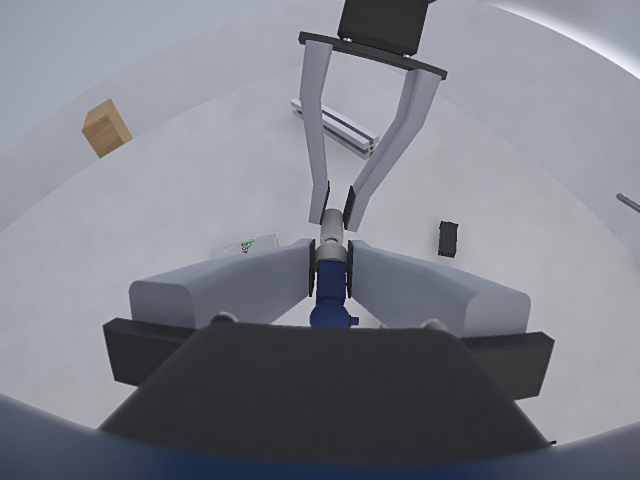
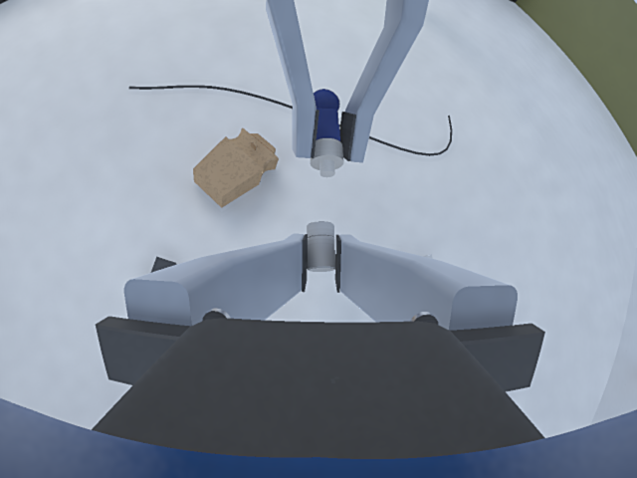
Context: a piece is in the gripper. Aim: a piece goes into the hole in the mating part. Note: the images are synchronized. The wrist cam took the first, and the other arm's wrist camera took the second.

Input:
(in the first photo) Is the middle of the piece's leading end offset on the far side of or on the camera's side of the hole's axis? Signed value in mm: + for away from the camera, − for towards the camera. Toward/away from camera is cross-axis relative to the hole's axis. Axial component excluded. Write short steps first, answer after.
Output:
The first photo: tip at [331, 244], hole at [331, 242]
The second photo: tip at [327, 174], hole at [320, 225]
Let g be the gap along the axis, d the offset away from the first photo's camera, and s the offset to the right in the first photo
s ≈ 0.0 mm
In the first photo it looks 1.2 mm out along the axis: 0.74 g + 0.67 d = 1.2
In the second photo it looks 25.0 mm out along the axis: 0.96 g - 0.29 d + 0.06 s = 25.0
Solving: g = 19.9 mm, d = -20.2 mm
Answer: -20.2
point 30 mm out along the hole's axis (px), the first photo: [330, 282]
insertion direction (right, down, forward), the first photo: [0.05, -0.75, 0.66]
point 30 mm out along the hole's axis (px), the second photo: [318, 174]
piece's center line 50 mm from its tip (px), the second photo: [323, 97]
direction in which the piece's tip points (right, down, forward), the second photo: [0.03, 0.97, -0.24]
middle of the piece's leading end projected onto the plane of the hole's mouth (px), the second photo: [329, 212]
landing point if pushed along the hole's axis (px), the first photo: [332, 218]
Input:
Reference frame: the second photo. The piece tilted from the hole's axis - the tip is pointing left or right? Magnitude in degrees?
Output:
0°
